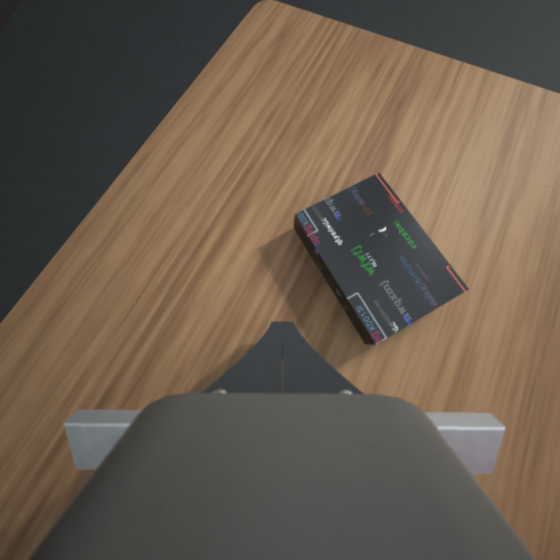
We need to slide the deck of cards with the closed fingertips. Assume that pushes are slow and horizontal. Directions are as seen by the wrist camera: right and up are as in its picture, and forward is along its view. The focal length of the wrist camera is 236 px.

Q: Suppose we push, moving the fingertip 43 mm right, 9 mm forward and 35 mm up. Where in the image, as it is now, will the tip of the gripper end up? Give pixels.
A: (350, 272)

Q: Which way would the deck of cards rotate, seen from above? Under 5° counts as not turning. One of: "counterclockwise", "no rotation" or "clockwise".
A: no rotation

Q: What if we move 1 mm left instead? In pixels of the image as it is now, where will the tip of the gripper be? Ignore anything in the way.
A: (280, 332)

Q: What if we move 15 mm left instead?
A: (257, 332)

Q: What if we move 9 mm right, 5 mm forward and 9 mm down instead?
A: (296, 345)
